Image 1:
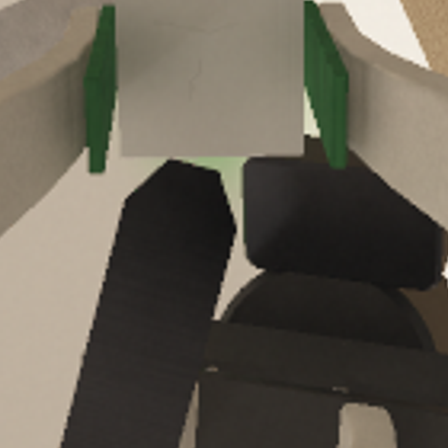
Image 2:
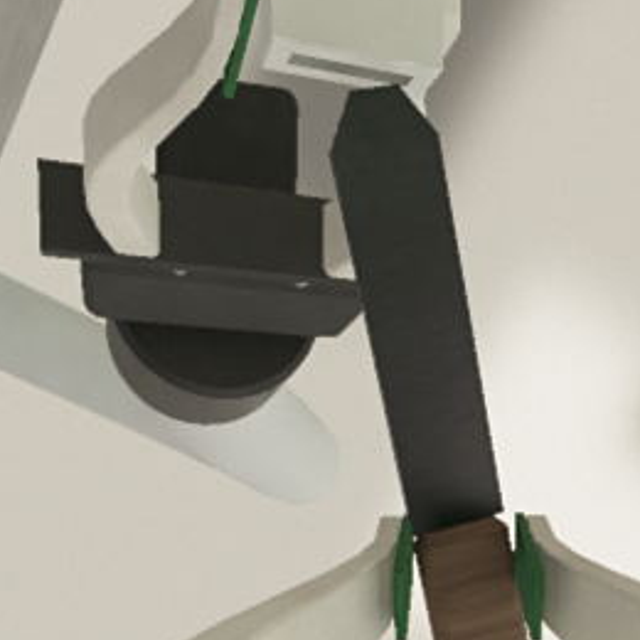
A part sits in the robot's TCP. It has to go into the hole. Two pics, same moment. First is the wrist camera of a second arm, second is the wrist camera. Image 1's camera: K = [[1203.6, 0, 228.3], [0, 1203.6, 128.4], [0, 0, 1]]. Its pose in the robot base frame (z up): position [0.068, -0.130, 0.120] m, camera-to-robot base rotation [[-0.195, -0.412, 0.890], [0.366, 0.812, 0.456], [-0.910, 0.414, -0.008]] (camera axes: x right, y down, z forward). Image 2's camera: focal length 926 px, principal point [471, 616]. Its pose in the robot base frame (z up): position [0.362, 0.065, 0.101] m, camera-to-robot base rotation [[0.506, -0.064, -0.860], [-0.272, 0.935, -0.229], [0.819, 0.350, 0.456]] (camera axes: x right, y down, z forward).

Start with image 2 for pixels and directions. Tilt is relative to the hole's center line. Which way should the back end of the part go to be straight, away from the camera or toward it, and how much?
Toward the camera, 12 degrees.
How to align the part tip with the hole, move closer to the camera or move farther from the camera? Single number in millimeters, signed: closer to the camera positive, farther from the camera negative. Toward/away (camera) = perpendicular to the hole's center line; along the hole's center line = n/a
-3
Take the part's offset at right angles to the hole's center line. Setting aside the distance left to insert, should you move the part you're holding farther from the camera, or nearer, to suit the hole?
Farther
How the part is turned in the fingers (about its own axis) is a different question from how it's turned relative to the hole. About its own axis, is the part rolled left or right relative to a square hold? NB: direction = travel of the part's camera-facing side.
Right
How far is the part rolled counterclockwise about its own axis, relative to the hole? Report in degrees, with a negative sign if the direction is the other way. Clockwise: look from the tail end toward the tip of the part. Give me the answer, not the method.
+4
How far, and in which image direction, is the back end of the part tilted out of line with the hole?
13° to the right
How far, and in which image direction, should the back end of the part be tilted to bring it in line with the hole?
13° to the left
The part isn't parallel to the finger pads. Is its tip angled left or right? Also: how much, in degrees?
Left, 10 degrees
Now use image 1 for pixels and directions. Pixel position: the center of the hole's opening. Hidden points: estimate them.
[211, 148]
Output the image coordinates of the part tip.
[194, 164]
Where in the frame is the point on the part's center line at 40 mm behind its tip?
[129, 407]
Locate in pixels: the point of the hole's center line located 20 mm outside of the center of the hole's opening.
[214, 272]
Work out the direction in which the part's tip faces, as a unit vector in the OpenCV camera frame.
[0.26, -0.96, -0.08]
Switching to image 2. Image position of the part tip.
[373, 87]
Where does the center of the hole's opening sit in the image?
[351, 70]
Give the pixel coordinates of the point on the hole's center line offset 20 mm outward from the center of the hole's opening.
[350, 201]
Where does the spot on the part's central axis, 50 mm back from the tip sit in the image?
[434, 403]
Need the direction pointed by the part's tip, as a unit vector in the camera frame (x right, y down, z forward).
[-0.18, -0.92, -0.36]
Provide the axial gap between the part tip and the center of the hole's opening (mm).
3 mm
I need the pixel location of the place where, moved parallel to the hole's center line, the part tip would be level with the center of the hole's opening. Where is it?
[373, 64]
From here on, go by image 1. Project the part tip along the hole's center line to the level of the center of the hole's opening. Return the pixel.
[193, 142]
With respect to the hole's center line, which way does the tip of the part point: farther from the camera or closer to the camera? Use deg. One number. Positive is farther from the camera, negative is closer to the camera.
+9
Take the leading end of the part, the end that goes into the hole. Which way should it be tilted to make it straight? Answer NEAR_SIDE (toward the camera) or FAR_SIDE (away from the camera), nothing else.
NEAR_SIDE
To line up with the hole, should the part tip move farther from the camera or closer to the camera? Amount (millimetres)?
Closer, 4 mm
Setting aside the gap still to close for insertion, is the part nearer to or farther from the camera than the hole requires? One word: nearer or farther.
farther
